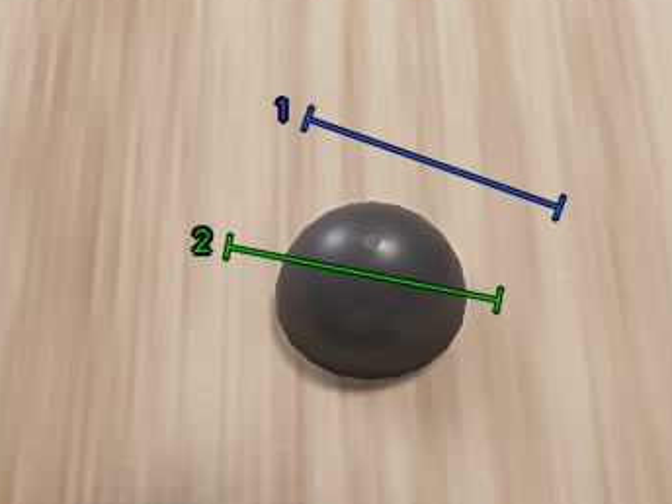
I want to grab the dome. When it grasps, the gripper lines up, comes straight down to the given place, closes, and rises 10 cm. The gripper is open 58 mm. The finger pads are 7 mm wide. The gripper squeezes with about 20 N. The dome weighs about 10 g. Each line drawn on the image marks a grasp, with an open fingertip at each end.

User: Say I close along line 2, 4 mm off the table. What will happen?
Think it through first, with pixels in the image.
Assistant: Open fingertips: [228, 246] and [498, 300]
Way in: clear.
The fingers overlap it by 16 mm from their tips.
Width at the pads: 38 mm
Once gripped, the pads press on it about 15° from head-on.
Weight: about 10 g
Center of mass: [370, 277], 3 mm horizontally from the middle of where it's gripped
The pads can hold that.
Answer: It's held firmly, and lifts cleanly.
